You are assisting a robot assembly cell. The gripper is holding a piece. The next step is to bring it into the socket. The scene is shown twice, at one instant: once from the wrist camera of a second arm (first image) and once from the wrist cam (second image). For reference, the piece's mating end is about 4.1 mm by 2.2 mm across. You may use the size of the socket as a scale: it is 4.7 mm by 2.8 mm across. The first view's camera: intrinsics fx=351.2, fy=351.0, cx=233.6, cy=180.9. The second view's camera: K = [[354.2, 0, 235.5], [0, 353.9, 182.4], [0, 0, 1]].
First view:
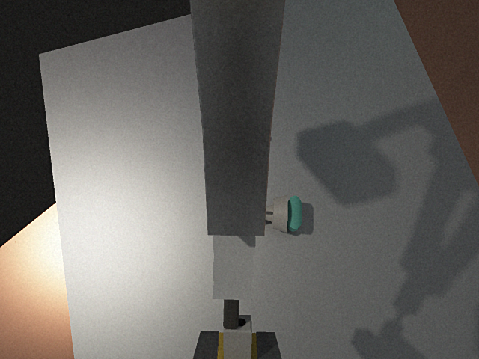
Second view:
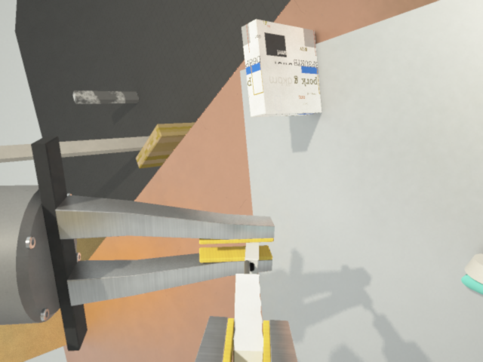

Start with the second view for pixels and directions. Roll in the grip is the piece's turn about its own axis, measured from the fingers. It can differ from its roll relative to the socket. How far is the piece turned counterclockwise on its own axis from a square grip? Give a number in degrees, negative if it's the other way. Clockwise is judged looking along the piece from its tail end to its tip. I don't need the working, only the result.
0
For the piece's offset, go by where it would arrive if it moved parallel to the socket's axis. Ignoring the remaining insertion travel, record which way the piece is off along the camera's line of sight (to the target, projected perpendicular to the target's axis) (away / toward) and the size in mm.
Toward, 2 mm
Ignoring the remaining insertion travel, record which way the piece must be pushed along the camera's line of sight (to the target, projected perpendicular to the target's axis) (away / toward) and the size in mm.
Away, 2 mm
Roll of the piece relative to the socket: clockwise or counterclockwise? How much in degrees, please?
0°
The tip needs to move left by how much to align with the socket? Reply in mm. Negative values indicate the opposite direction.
-2
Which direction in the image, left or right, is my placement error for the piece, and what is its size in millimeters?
Left, 2 mm
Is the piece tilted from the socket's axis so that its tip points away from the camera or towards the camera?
towards
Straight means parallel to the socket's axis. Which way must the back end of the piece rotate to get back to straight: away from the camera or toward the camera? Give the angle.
Toward the camera, 2°
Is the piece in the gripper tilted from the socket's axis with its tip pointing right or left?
left
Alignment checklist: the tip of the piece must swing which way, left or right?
right
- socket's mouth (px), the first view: (237, 322)
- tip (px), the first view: (230, 326)
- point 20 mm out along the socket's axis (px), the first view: (238, 266)
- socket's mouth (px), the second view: (251, 266)
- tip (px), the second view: (246, 263)
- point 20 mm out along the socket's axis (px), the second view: (250, 296)
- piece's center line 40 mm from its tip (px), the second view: (247, 335)
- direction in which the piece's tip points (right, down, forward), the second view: [0.02, -0.37, 0.93]
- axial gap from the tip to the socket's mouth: 1 mm
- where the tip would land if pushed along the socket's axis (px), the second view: (246, 262)
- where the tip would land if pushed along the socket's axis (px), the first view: (230, 328)
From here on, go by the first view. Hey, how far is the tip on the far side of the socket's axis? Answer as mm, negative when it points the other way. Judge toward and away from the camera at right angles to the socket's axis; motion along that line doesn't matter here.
-2
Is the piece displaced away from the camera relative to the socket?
No
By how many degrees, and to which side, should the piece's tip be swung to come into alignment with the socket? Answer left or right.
2 degrees, right
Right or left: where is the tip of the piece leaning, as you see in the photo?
left
